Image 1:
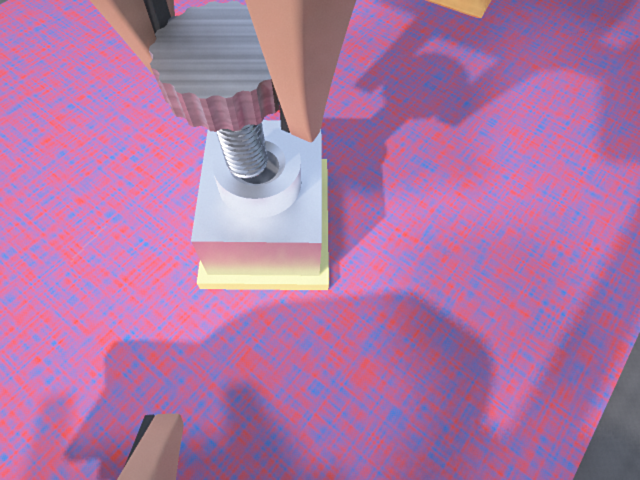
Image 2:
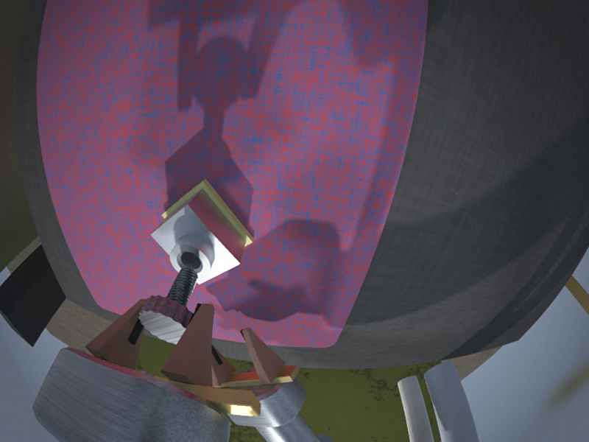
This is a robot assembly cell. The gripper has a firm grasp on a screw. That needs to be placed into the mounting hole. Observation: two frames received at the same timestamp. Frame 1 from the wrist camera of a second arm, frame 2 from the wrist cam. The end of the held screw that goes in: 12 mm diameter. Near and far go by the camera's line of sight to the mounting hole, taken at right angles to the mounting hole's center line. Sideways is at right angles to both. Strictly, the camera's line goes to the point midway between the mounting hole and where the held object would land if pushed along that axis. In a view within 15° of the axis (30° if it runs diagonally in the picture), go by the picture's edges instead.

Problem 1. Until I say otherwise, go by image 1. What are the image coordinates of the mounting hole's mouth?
[256, 161]
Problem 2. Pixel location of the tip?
[247, 161]
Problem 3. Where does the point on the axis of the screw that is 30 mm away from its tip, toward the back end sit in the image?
[227, 80]
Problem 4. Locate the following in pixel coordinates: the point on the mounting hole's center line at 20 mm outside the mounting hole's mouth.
[249, 113]
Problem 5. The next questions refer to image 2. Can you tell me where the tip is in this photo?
[189, 274]
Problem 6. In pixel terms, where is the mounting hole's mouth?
[189, 263]
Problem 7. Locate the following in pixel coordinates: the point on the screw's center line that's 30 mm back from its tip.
[170, 314]
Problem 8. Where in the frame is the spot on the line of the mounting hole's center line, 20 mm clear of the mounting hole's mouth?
[177, 286]
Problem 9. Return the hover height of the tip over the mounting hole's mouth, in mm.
5 mm
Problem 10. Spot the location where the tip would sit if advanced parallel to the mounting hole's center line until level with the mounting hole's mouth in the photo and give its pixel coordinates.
[191, 268]
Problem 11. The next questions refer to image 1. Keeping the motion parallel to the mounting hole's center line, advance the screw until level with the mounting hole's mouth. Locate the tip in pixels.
[249, 172]
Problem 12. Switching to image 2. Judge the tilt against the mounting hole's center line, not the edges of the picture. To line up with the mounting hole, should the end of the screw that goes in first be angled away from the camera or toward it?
away
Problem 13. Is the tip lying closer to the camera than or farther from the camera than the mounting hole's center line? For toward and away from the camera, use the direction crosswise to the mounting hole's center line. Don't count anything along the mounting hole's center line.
farther
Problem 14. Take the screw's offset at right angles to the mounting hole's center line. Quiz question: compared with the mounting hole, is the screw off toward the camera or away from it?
Away from it
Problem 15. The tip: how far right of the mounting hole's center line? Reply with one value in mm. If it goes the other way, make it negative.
3
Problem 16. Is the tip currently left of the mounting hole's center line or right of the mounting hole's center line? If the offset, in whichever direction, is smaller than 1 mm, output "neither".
right
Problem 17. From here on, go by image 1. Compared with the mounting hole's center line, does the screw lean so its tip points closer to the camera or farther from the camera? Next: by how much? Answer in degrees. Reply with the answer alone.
farther, 0.9 degrees
